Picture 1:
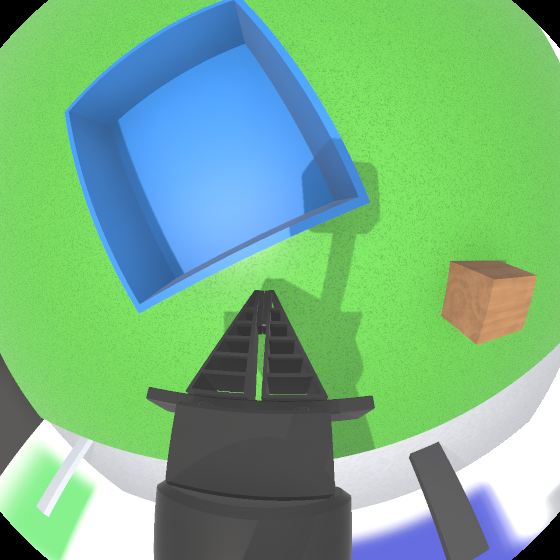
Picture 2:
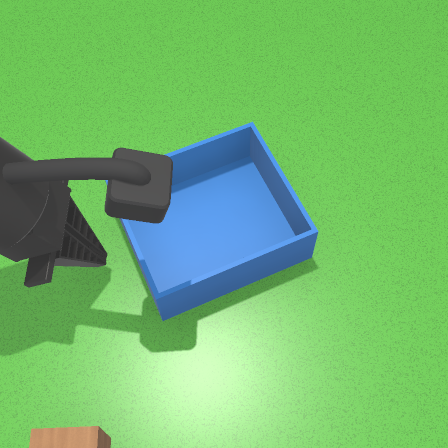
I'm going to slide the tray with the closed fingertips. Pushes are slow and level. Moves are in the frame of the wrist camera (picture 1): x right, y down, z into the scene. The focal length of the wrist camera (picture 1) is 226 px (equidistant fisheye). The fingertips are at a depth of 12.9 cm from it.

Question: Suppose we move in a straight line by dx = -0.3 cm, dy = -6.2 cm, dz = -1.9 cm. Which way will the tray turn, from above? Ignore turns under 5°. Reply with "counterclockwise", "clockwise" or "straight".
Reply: counterclockwise

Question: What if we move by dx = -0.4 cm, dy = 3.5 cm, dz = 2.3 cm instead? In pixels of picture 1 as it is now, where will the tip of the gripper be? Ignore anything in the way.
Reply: (261, 343)

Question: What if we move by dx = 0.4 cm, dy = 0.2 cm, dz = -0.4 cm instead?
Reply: (271, 299)

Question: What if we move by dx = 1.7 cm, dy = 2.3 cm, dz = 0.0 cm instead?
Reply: (294, 334)
